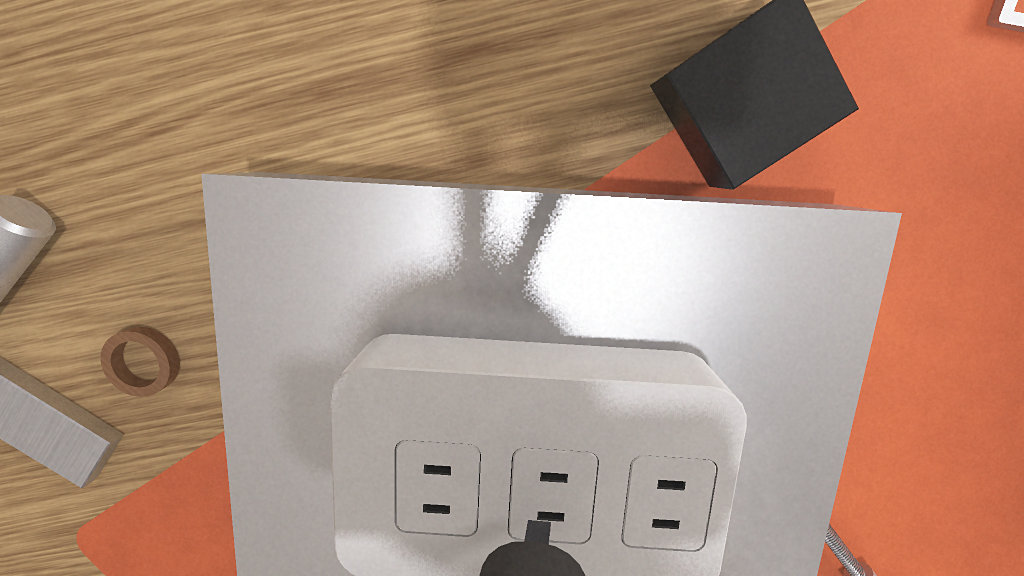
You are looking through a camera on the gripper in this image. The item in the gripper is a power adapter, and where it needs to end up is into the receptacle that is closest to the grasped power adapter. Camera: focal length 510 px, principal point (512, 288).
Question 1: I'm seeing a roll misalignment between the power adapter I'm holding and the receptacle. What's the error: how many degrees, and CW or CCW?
3° CCW
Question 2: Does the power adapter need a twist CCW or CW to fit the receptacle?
It needs a 3° twist CW.
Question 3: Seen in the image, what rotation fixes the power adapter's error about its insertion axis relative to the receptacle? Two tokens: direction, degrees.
clockwise 3
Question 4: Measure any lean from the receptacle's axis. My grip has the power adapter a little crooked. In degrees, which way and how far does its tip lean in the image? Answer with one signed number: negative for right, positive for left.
-6°
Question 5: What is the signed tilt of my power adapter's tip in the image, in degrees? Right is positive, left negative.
6°
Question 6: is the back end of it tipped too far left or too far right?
left
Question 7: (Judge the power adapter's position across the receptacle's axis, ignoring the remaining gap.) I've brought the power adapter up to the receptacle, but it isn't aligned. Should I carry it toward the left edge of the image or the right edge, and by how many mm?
The right edge, 4.3 mm
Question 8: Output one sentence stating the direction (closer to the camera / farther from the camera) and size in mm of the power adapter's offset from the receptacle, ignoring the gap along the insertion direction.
The power adapter is 10.5 mm farther from the camera.
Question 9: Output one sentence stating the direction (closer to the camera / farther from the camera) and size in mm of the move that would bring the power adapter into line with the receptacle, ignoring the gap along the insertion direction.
Move it 10.5 mm closer to the camera.
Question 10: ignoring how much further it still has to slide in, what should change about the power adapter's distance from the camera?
make it closer
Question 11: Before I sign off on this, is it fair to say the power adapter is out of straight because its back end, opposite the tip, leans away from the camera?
No
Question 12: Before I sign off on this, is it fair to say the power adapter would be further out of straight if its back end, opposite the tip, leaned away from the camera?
No
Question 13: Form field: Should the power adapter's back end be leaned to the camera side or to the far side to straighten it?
The back end should be leaned 2° to the far side.
